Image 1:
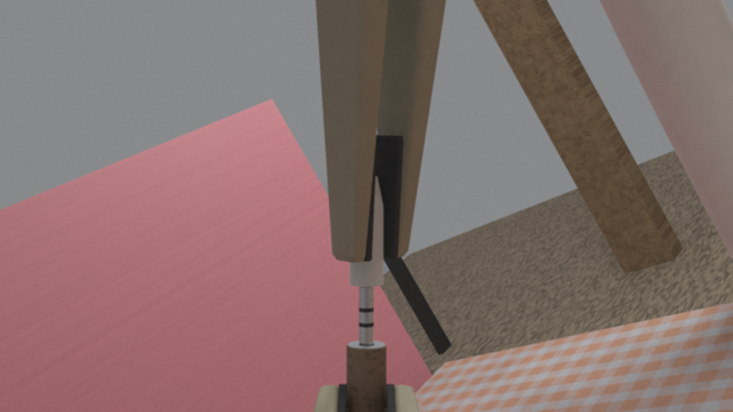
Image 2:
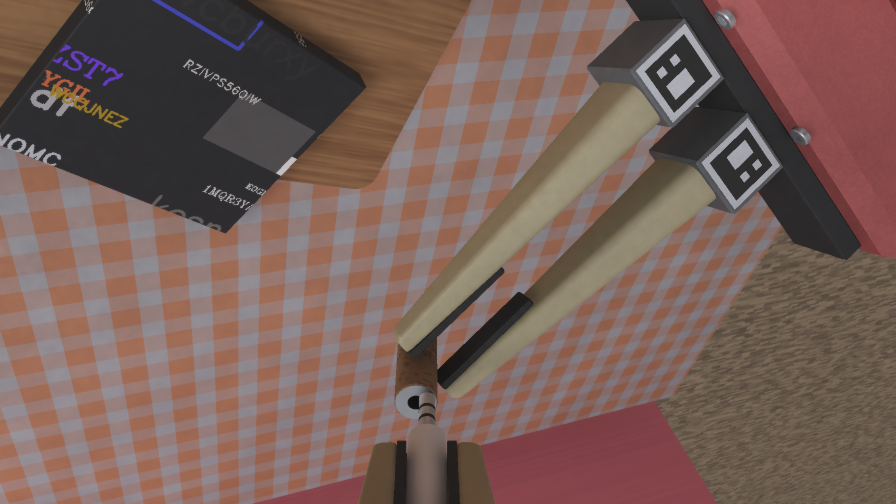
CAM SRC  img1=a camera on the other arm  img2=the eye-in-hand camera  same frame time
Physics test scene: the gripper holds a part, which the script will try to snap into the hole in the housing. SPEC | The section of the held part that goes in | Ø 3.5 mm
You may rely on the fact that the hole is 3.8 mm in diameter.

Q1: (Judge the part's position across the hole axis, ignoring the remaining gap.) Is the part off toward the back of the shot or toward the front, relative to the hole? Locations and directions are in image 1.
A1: Toward the front

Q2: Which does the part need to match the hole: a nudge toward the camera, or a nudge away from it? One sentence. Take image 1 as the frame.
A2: It needs a nudge away from the camera.

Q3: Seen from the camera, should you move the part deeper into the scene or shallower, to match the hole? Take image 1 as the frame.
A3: Deeper
